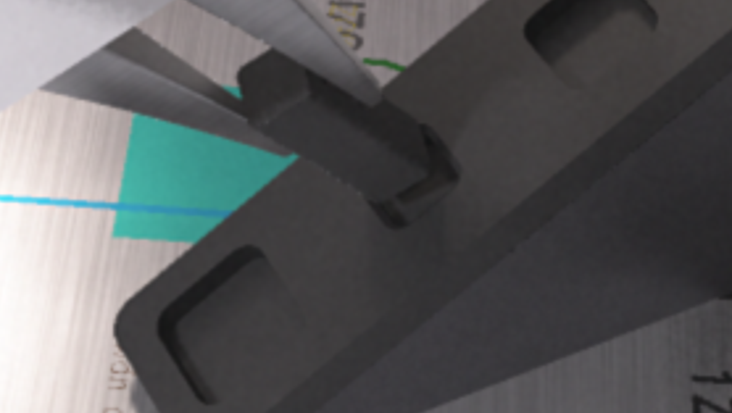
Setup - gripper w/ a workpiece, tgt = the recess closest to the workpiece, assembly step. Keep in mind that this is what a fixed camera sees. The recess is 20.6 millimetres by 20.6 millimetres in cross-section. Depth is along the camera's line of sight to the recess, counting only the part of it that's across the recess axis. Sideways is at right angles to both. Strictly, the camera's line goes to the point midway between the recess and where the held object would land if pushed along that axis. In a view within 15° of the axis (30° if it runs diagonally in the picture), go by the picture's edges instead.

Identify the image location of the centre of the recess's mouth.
[408, 175]
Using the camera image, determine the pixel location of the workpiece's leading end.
[395, 160]
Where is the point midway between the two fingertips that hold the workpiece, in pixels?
[334, 121]
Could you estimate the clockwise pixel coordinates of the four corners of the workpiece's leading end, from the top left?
[357, 148], [415, 113], [433, 172], [374, 207]
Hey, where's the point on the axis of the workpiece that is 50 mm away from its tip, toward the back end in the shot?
[280, 87]
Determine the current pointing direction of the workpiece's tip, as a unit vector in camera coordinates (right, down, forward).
[0.55, 0.32, 0.77]
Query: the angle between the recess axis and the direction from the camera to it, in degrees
37°
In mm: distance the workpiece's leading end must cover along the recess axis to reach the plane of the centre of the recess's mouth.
3.0 mm
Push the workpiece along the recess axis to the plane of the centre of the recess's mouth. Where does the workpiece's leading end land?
[400, 165]
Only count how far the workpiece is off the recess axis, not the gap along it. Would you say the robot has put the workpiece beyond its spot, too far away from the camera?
Yes
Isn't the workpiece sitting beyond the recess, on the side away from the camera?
Yes
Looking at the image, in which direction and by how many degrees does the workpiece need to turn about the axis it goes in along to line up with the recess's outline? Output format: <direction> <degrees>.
counterclockwise 18
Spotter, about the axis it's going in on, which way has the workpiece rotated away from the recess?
Clockwise
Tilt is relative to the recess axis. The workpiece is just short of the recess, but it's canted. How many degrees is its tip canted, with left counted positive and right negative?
-9°
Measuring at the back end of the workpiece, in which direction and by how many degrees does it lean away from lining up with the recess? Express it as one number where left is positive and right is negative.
+9°
